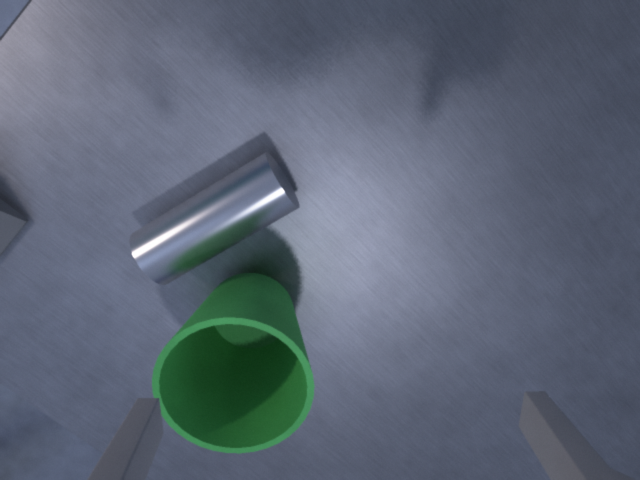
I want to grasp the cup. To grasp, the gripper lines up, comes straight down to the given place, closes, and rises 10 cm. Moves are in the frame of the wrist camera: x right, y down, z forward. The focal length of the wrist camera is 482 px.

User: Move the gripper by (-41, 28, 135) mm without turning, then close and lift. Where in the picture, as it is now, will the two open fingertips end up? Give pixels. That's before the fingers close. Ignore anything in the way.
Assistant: (167, 377) and (349, 374)

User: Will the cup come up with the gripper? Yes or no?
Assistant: Yes
